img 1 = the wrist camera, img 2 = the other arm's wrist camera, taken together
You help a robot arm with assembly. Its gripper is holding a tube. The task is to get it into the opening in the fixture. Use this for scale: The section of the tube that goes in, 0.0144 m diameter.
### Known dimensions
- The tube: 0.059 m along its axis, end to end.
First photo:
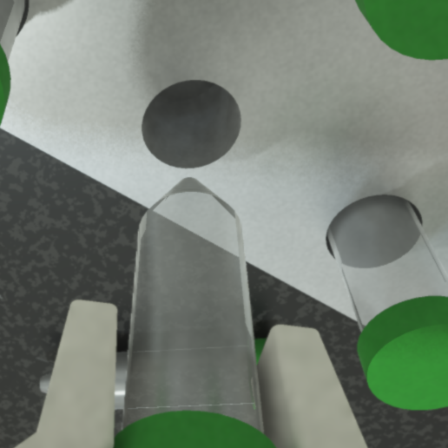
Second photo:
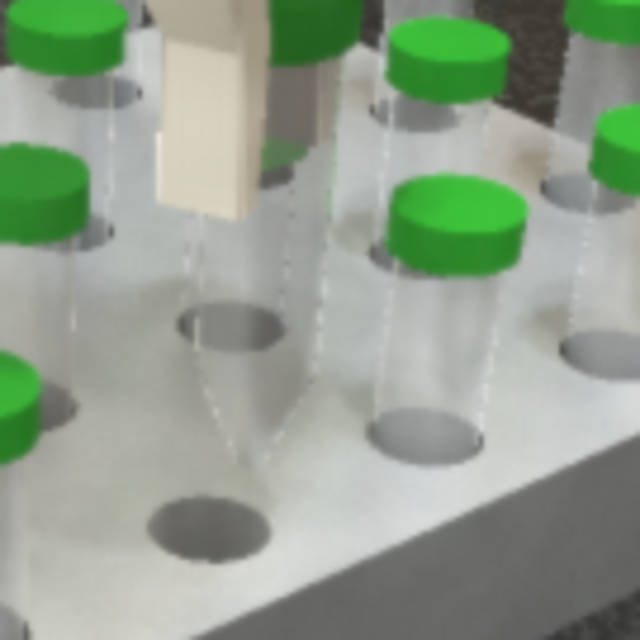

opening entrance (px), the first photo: [190, 126]
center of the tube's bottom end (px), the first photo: [189, 187]
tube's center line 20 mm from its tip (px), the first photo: [189, 265]
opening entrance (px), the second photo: [209, 529]
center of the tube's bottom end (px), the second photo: [250, 460]
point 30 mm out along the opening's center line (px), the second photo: [226, 309]
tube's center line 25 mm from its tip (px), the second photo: [262, 273]
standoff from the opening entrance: 1.12 cm
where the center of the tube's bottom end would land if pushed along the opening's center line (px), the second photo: [243, 538]
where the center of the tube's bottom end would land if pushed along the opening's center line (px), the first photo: [185, 151]
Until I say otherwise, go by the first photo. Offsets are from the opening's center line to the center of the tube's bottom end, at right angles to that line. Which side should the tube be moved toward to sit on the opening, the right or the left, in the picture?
right
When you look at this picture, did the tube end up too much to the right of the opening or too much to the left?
left
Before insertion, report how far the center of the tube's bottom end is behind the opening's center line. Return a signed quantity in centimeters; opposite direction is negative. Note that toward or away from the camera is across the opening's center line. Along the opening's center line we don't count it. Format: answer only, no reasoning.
0.44
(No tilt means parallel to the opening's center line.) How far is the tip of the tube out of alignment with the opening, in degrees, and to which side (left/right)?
3.0 degrees, right
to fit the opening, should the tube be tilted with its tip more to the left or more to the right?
left
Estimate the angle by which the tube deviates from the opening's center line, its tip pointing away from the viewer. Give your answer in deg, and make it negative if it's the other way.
1.1
